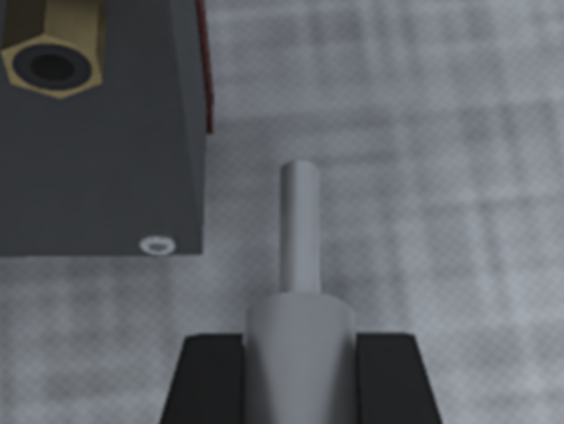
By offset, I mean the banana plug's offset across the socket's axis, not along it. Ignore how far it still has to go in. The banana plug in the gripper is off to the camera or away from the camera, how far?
Away from the camera, 7.7 mm.
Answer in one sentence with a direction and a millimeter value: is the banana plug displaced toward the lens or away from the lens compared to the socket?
It is displaced 7.7 mm away from the lens.
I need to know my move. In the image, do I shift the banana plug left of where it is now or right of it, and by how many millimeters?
Left of it, 25.3 mm
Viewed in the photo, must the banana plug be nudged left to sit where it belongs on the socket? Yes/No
Yes
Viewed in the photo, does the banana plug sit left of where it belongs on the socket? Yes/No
No
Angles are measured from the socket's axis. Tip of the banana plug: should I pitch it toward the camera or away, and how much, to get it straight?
Toward, 2°
